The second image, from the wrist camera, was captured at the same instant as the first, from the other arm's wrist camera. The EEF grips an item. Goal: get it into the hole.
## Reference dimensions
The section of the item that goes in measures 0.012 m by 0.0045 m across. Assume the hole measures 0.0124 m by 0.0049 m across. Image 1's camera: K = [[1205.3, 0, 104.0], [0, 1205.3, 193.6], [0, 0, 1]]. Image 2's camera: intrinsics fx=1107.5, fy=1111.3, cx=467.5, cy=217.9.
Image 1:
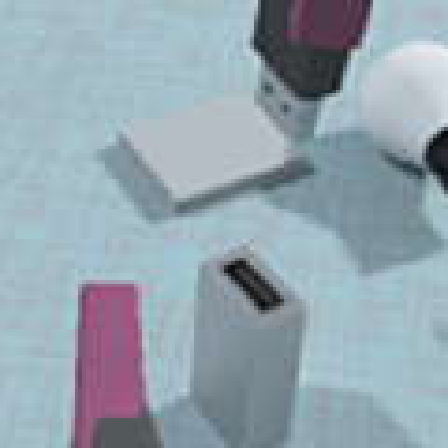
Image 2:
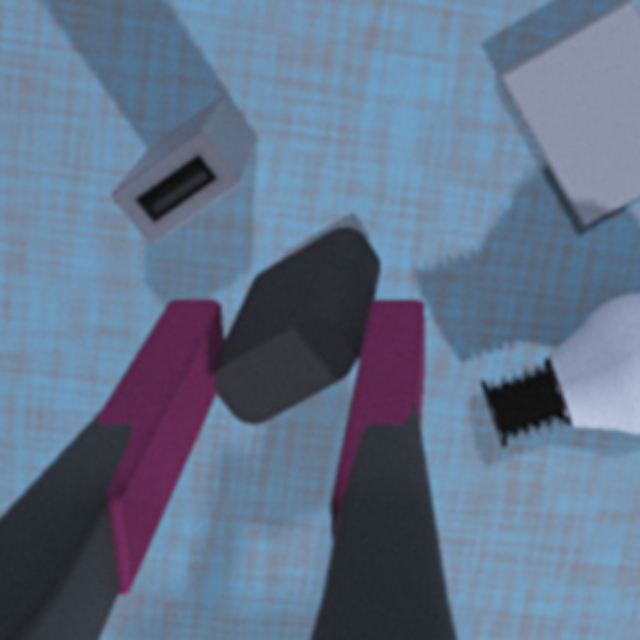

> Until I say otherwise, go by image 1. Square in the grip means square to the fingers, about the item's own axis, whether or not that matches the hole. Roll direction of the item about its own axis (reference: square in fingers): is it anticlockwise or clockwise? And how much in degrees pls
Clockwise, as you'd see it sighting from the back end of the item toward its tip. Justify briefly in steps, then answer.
Across its tip, its midline runs from (271, 123) to (293, 115)
Square in the fingers, that would run from (269, 118) to (296, 120)
So it's rolled about 31° anticlockwise
Answer: 31° anticlockwise

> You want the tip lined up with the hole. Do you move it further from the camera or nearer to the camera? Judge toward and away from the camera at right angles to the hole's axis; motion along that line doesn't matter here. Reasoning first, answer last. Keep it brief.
Image 1: tip at (282, 119), hole at (252, 284)
Image 2: tip at (327, 244), hole at (176, 188)
Let g be the gap along the axis, d the offset away from image 1's camera, and s the offset to the right in image 1
s ≈ 2.0 mm
In image 1 it looks 28.3 mm out along the axis: 0.71 g + 0.71 d - 0.01 s = 28.3
In image 2 it looks 21.9 mm across the axis (right is positive): 0.9 d + 0.44 s = 21.9
Solving: g = 16.5 mm, d = 23.4 mm
Answer: Nearer

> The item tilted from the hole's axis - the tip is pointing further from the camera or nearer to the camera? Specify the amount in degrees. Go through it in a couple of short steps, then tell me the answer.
If it were straight, the item would be seen about 53° from end-on
It's seen about 47° from end-on
Its back end leans 53 - 47 = 6° nearer to the camera, so its tip points further from the camera
Answer: 6° further

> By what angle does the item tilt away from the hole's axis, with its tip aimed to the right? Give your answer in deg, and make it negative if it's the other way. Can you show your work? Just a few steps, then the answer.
Tip at (282, 119)
10 mm back along its center line: (293, 75)
If it were straight, that would be at (288, 70)
The difference has a component of 5.2 px to the right
At about 6.19 px/mm, that's 5.2 / 6.19 = 0.8 mm
Its back end leans asin(0.8 / 10) = 5° that way, so its tip points to the left
Answer: -5
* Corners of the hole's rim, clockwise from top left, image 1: (218, 267), (242, 256), (287, 302), (262, 314)
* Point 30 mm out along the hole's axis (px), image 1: (267, 141)
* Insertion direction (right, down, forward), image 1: [0.01, 0.75, 0.66]
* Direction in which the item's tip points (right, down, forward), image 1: [-0.06, 0.67, 0.74]
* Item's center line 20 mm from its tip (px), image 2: (308, 300)
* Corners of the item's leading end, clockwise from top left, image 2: (283, 251), (353, 210), (370, 236), (301, 276)
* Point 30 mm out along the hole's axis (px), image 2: (143, 244)
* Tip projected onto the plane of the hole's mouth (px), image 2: (328, 214)
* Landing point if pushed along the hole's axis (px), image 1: (274, 193)

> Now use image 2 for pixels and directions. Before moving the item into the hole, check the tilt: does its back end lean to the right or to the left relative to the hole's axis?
Left

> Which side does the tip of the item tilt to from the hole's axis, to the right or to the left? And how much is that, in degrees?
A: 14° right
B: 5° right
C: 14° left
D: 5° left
B
